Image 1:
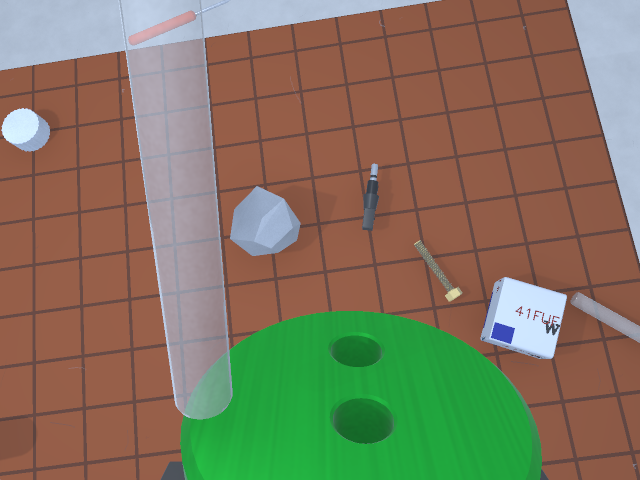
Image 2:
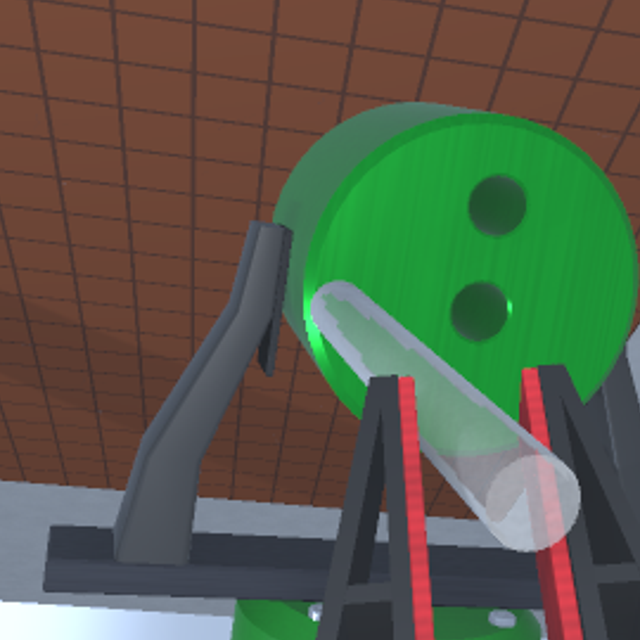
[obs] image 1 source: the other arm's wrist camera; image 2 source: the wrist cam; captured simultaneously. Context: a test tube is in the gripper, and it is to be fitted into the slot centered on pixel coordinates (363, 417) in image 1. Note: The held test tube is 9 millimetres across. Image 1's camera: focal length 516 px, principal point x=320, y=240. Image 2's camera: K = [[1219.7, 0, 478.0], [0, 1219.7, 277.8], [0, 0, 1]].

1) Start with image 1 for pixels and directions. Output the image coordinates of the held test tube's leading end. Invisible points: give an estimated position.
x=204, y=400

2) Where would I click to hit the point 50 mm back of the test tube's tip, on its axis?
x=169, y=76

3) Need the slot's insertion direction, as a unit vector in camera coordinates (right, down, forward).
[0.00, 0.90, 0.43]

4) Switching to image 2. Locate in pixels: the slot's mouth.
x=480, y=312

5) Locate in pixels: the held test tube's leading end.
x=337, y=307

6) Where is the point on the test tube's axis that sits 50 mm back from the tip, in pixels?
x=413, y=383

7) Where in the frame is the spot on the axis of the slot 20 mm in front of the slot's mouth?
x=518, y=338

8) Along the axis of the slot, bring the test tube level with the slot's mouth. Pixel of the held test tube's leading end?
x=332, y=301

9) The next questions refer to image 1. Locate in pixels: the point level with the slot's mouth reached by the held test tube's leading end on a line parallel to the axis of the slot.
x=207, y=422

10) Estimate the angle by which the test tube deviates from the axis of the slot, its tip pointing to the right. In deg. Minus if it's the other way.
-1

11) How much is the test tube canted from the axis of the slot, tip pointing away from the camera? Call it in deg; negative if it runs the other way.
-1

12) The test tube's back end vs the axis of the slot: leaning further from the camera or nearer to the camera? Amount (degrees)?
Further, 1°

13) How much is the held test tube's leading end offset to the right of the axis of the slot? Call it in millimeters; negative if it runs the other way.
-25.8

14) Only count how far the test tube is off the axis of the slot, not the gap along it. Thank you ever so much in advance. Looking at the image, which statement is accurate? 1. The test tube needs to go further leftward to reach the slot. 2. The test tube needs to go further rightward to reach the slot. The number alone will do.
2
